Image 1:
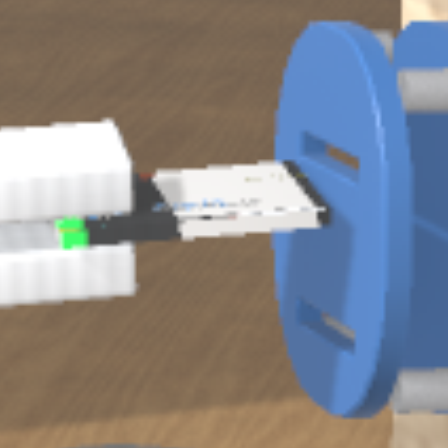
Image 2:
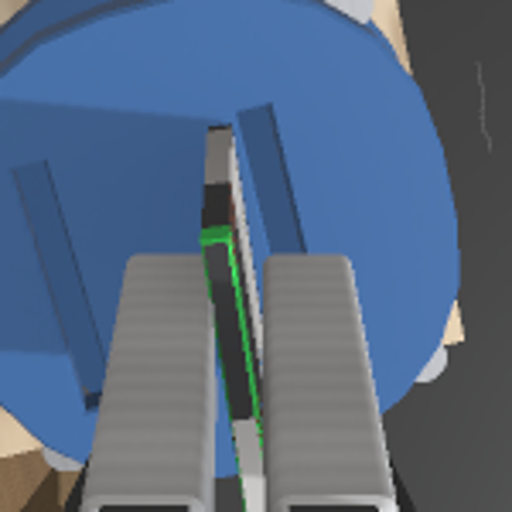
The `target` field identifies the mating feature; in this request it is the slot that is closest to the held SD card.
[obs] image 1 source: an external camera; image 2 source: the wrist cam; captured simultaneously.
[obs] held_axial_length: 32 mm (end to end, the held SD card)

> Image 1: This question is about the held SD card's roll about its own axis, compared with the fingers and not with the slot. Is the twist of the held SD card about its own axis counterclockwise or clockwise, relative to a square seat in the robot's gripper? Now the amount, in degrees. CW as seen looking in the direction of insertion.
Counterclockwise, 8.5°

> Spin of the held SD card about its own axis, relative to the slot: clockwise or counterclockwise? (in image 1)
Clockwise

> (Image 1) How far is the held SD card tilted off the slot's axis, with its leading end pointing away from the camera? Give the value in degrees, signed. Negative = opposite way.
-6.2

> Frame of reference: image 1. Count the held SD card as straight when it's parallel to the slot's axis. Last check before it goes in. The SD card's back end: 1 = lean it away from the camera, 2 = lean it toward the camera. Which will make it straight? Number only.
2

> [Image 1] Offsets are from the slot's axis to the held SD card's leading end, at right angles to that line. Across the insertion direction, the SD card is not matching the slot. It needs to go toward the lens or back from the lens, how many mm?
Toward the lens, 0.7 mm.

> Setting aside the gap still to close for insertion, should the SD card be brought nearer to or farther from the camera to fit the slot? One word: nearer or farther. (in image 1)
nearer

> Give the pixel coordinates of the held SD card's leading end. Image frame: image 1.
(313, 192)

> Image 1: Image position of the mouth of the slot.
(328, 157)

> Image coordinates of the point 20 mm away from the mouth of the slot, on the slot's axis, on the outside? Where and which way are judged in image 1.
(165, 160)

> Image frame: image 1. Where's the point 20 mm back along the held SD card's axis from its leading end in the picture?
(147, 206)

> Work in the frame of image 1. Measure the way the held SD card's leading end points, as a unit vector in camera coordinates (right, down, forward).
[0.98, -0.06, 0.16]

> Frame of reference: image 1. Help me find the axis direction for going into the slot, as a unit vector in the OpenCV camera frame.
[0.97, 0.01, 0.26]

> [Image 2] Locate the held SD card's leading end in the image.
(239, 253)

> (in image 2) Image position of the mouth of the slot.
(283, 235)

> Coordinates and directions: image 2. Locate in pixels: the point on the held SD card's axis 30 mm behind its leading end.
(240, 386)

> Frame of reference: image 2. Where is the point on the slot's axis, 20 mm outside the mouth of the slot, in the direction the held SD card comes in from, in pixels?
(313, 332)

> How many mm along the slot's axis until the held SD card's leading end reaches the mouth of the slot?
1.7 mm

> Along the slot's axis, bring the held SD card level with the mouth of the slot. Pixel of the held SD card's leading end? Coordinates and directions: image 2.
(238, 246)

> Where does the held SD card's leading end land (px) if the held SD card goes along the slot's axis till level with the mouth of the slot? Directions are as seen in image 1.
(327, 192)

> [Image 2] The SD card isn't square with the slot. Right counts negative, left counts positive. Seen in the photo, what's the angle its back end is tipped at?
4.3°

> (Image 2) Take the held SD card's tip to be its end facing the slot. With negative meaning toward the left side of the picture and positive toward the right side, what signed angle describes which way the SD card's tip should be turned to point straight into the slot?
-4.3°
